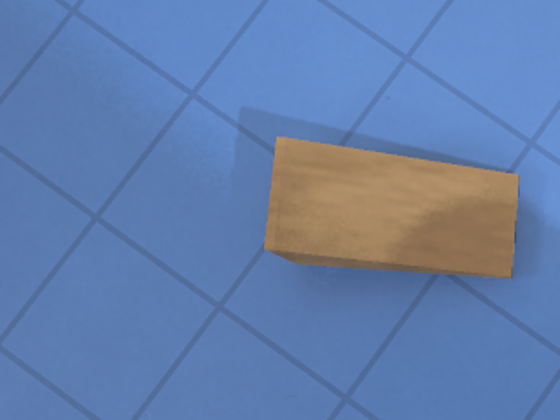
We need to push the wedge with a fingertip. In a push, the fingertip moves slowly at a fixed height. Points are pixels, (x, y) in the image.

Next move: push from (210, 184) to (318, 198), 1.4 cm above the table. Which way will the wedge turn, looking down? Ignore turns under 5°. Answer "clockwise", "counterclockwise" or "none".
none
